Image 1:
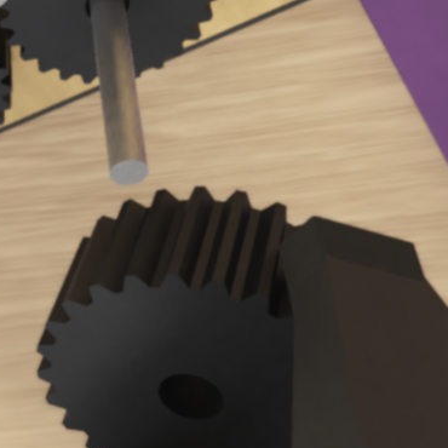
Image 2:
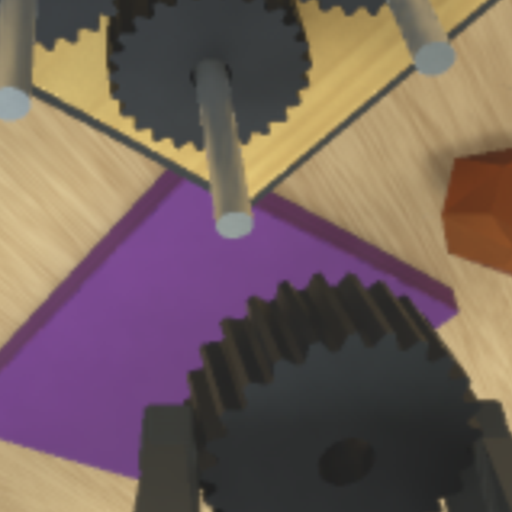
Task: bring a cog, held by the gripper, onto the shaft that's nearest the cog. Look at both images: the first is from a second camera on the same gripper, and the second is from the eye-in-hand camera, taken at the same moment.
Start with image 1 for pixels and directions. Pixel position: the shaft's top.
(129, 172)

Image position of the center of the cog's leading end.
(214, 305)

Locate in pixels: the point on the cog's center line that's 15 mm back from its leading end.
(191, 394)

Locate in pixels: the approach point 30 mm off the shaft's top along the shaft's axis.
(152, 352)

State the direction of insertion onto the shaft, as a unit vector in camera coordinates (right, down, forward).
[0.00, -0.80, 0.59]

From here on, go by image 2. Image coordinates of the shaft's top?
(234, 225)

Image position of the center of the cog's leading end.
(315, 393)

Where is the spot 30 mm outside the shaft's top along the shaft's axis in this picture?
(258, 394)

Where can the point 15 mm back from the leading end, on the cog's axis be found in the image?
(345, 460)

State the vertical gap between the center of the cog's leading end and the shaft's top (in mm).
27 mm

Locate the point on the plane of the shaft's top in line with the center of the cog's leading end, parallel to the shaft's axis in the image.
(288, 243)

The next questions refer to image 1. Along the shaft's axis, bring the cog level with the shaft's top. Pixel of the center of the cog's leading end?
(184, 141)

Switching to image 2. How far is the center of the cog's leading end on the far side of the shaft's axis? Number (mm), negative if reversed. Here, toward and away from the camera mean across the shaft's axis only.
6

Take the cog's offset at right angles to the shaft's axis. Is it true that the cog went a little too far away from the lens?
Yes

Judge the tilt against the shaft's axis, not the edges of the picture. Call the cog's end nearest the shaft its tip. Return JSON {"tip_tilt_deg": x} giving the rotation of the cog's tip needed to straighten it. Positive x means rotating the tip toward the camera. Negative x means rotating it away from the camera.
{"tip_tilt_deg": 22}

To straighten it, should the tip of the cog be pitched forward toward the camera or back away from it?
The tip should be pitched forward toward the camera.

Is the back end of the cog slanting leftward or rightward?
It slants rightward.

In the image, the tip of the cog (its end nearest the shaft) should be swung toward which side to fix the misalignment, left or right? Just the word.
right

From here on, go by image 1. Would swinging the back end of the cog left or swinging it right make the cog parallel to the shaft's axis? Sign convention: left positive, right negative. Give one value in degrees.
-17

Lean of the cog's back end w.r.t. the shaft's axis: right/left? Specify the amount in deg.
left, 17°
